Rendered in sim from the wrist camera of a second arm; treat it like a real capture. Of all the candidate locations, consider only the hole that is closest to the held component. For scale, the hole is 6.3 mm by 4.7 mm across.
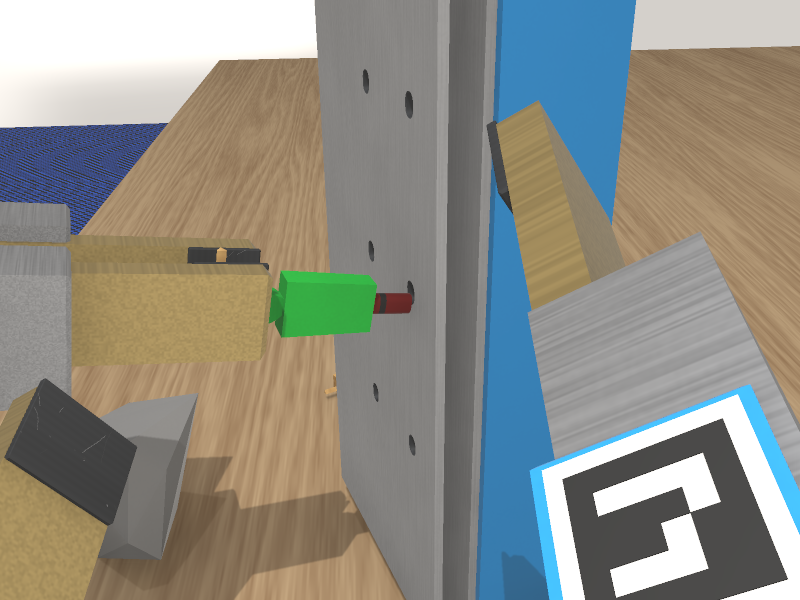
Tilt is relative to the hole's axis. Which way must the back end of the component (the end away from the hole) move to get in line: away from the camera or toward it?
Away from the camera
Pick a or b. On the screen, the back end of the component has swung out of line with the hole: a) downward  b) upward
b
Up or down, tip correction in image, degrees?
Up 10°
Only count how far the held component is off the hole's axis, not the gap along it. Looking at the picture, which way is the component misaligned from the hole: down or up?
Down
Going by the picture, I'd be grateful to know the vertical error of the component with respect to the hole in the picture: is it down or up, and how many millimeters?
Down, 2.8 mm
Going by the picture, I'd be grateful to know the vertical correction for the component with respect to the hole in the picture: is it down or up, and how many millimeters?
Up, 2.8 mm
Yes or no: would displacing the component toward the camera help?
Yes
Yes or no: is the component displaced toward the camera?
No
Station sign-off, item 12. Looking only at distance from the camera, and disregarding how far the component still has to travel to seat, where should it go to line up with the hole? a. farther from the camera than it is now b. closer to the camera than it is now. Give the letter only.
b
